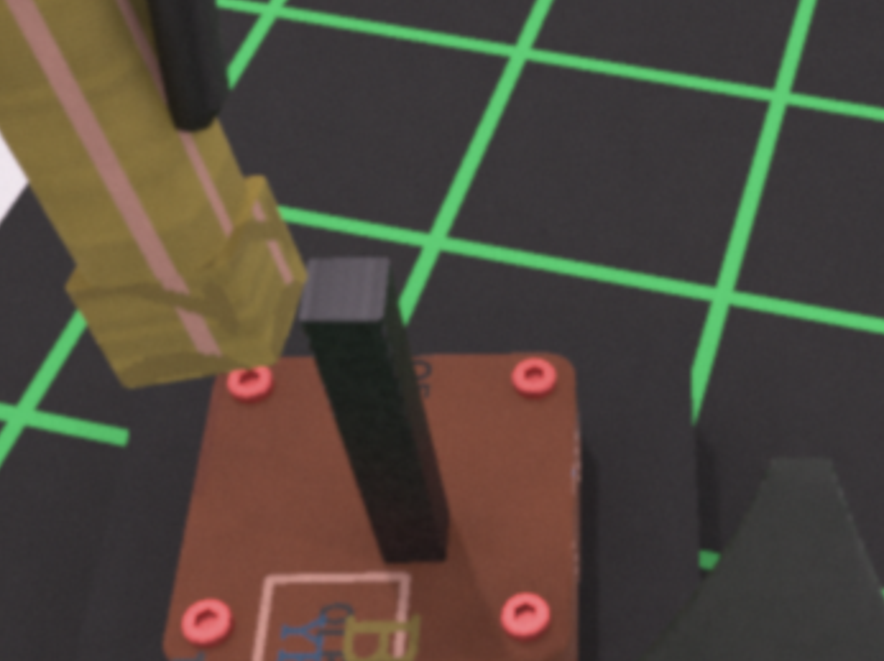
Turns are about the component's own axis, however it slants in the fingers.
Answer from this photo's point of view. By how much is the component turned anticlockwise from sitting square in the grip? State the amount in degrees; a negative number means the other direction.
-3

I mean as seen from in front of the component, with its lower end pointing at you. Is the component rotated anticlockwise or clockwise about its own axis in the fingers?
anticlockwise
